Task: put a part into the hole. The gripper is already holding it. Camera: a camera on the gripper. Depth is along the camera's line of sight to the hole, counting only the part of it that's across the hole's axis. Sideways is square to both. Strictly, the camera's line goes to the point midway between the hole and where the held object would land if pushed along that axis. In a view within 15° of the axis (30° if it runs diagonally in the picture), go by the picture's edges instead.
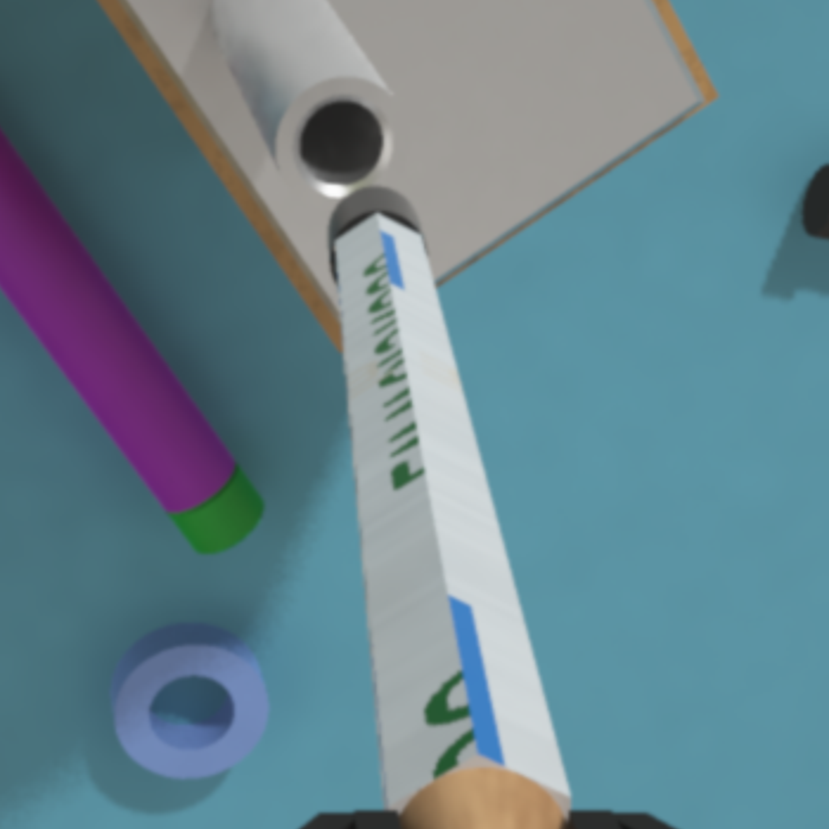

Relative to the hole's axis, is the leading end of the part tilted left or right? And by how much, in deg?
Right, 4°
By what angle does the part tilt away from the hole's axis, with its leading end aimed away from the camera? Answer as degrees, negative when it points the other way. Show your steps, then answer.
Leading end at (373, 231)
50 mm back along its center line: (399, 381)
If it were straight, that would be at (504, 464)
The difference has a component of 119.5 px toward the camera
At about 13.09 px/mm, that's 119.5 / 13.09 = 9.1 mm
Its back end leans asin(9.1 / 50) = 10° that way, so its leading end points away from the camera
Final answer: +10
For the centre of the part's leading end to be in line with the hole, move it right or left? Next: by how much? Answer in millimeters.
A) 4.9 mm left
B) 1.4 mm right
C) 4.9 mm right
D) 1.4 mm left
B
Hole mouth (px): (342, 146)
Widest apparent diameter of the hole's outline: 88 px
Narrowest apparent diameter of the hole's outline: 82 px
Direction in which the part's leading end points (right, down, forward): [0.00, -0.44, 0.90]
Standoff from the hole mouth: 29.8 mm
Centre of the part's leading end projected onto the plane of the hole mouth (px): (319, 134)
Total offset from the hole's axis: 2.7 mm
